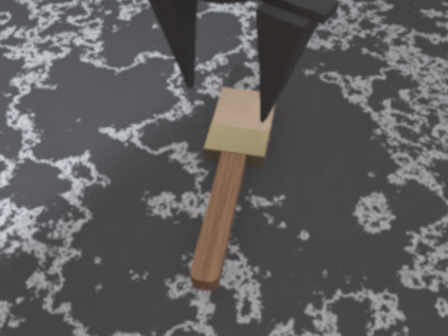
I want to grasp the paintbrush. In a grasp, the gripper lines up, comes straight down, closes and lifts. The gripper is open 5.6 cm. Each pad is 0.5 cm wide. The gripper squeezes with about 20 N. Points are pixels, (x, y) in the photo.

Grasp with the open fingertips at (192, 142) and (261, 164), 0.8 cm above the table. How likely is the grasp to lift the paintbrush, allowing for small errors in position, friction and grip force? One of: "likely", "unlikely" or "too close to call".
likely
